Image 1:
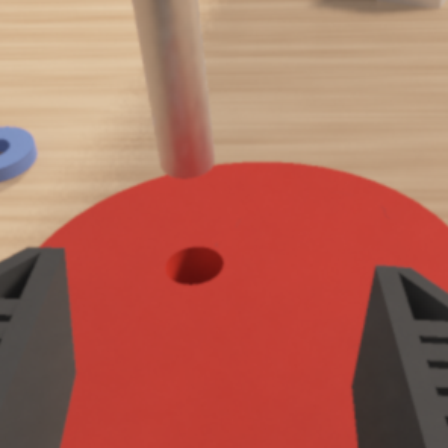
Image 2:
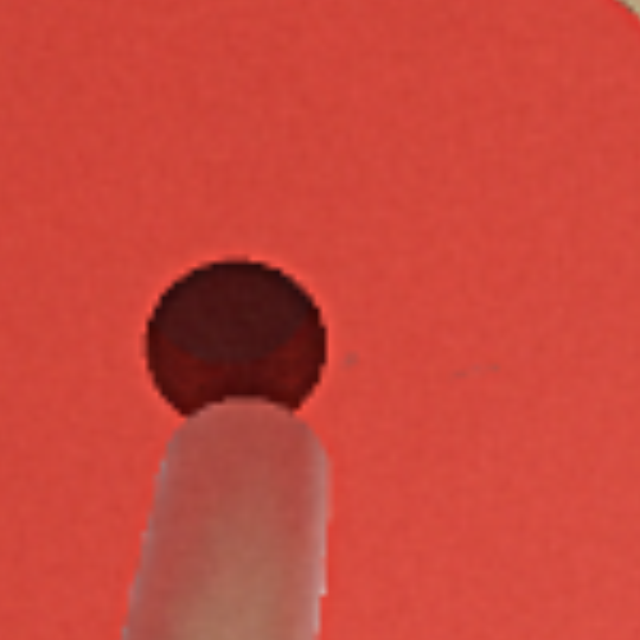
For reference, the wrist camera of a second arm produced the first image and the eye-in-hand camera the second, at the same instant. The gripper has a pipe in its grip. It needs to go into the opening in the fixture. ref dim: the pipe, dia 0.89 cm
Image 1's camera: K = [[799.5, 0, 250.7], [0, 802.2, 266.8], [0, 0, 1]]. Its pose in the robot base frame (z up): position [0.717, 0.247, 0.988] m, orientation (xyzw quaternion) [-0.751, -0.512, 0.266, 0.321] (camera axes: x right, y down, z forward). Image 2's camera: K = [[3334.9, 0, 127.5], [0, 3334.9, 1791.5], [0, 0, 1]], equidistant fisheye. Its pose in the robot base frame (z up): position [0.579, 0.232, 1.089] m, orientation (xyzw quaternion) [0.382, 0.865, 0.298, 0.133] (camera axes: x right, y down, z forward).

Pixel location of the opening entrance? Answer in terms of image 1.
(194, 265)
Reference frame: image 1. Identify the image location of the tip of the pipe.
(187, 160)
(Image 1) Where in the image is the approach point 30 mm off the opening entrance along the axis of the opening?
(172, 118)
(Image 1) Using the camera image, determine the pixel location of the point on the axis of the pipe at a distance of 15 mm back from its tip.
(176, 80)
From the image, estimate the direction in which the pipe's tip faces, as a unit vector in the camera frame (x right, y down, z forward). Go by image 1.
[0.05, 0.69, 0.72]
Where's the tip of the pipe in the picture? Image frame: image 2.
(245, 478)
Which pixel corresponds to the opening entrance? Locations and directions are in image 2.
(236, 346)
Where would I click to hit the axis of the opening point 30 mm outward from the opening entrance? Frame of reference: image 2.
(251, 481)
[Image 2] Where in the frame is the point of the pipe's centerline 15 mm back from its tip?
(229, 578)
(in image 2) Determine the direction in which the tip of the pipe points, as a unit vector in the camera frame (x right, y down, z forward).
[0.08, -0.66, 0.75]
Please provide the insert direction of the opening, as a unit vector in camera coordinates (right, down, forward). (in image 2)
[0.00, -0.62, 0.79]
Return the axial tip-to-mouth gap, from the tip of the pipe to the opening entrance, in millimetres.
22.8
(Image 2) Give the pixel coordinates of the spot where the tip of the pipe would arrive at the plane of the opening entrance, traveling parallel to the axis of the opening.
(234, 376)
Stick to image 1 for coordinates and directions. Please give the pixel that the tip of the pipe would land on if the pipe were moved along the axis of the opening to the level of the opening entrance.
(203, 268)
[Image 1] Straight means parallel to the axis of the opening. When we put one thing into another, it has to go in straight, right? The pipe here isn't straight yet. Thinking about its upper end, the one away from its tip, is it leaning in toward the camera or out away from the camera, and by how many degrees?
In toward the camera, 5.7 degrees.
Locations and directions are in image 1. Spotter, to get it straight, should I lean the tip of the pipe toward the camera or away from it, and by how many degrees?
Toward the camera, 5.7°
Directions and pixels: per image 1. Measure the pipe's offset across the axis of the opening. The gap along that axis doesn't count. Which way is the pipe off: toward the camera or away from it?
Toward the camera, 1.2 mm.
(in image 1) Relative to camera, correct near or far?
Far
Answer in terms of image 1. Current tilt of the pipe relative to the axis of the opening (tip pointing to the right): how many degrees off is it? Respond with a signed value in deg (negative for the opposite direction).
-0.2
